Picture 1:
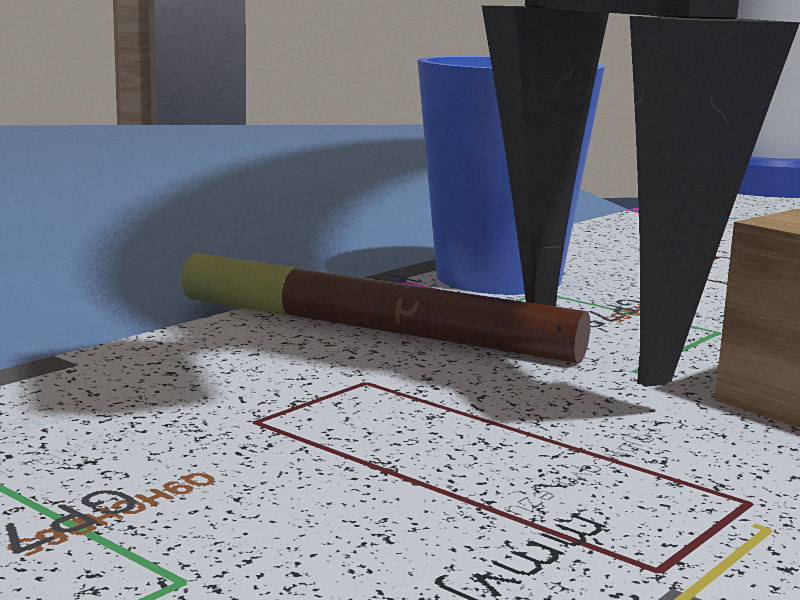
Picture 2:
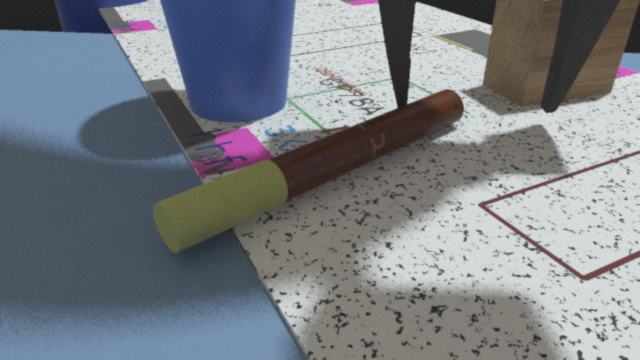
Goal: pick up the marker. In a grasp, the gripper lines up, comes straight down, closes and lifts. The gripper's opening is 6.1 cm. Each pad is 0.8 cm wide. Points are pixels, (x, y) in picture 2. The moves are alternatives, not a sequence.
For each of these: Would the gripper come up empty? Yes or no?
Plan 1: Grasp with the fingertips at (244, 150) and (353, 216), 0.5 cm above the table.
No
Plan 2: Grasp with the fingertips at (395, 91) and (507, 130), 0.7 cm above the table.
No
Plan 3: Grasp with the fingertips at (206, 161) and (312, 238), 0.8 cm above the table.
No
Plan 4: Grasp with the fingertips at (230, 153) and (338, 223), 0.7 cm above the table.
No
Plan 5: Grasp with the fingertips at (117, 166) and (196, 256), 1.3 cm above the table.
Yes
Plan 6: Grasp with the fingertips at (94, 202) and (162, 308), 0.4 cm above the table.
Yes
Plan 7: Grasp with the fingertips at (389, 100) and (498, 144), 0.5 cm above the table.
No
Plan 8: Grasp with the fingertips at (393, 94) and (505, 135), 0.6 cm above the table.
No
